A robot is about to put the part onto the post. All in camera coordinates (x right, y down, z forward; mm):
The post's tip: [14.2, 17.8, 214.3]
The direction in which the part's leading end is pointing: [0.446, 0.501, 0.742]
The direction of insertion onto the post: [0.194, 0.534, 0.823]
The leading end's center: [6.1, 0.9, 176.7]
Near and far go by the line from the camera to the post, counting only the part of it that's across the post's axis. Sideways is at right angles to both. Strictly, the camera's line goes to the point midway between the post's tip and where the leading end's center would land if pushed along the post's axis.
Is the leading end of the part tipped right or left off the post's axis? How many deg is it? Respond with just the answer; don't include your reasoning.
14.7° right

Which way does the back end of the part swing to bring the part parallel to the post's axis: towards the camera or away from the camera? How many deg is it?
4.5° towards

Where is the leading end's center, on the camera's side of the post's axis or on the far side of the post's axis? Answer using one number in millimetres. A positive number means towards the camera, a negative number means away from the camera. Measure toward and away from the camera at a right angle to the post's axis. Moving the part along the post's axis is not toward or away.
6.1
